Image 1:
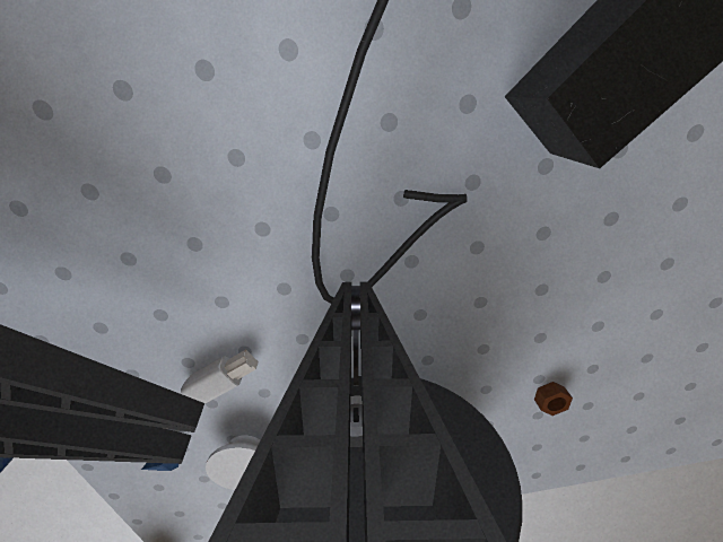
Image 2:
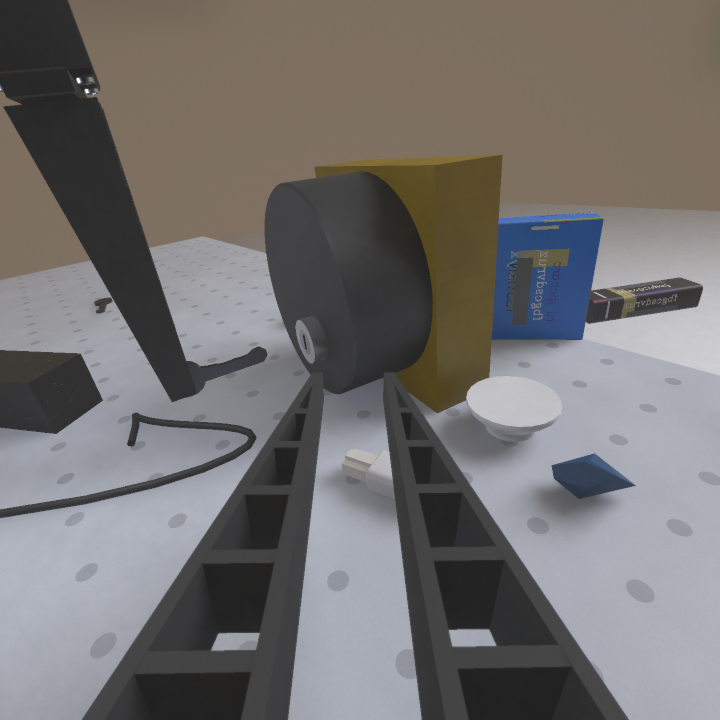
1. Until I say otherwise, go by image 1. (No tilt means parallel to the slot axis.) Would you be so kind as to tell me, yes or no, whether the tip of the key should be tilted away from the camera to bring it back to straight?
Yes

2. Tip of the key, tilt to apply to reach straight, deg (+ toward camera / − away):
-2°

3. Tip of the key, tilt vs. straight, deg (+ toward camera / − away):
2°

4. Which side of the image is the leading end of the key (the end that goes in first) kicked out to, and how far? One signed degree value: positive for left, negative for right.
3°

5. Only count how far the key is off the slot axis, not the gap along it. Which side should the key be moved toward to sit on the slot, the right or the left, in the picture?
left

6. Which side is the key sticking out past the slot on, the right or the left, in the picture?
right
